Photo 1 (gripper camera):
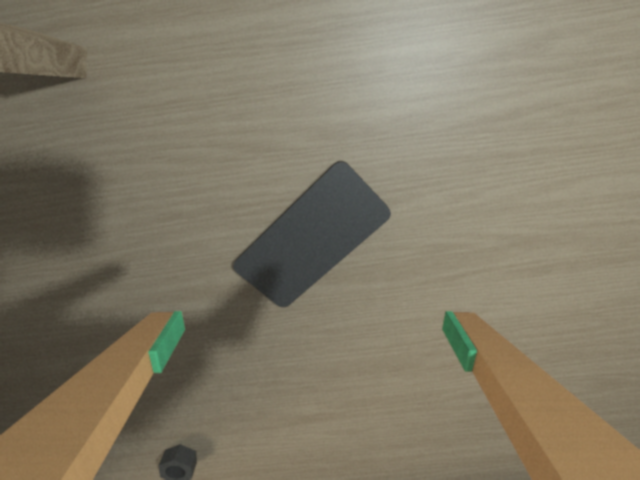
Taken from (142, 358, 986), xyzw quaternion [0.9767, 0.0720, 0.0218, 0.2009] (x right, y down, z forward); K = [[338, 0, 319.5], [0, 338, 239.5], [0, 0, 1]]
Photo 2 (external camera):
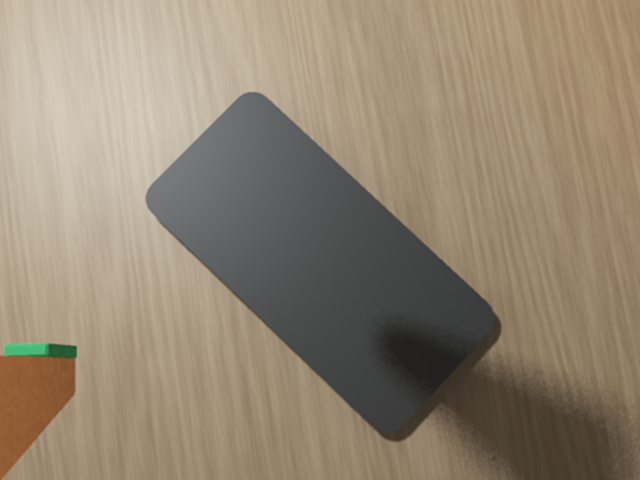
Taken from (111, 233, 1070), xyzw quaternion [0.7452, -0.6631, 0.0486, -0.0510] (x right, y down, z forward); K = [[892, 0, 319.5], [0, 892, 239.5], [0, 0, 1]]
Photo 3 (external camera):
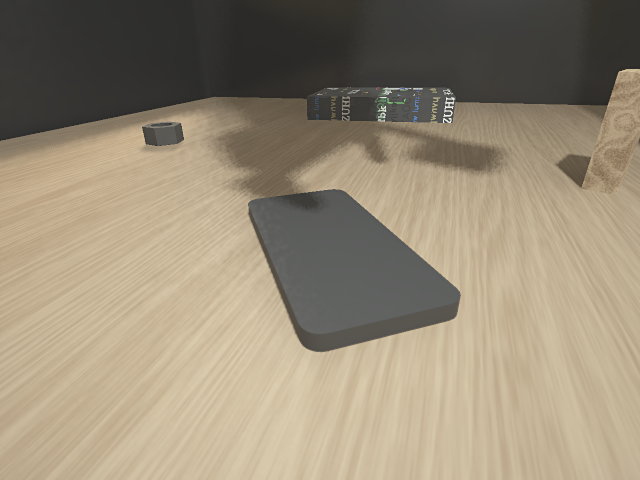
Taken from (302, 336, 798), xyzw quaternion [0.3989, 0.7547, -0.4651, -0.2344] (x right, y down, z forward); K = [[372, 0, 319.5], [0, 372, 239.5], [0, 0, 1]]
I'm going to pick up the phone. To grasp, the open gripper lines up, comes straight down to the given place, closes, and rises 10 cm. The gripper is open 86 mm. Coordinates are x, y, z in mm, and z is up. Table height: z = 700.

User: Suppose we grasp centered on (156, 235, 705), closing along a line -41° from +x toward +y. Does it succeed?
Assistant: Yes.
